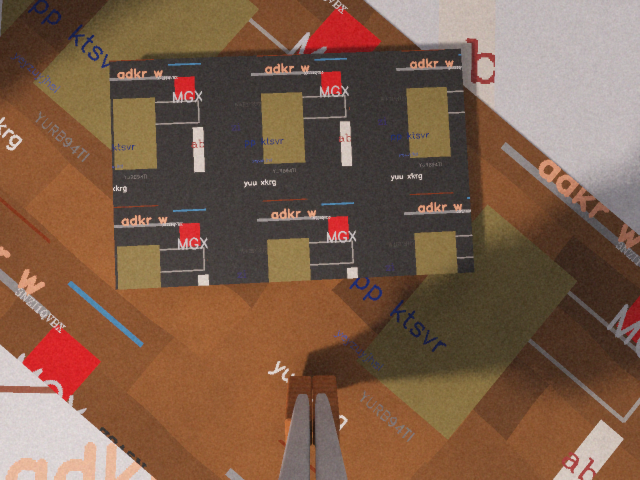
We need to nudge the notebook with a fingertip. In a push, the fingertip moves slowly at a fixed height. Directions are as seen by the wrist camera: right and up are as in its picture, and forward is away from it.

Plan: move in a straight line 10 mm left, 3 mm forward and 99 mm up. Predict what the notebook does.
It slides along with almost no turn.

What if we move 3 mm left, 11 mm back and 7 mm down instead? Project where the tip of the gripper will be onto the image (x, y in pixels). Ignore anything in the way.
[302, 418]

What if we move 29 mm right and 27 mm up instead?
[385, 319]
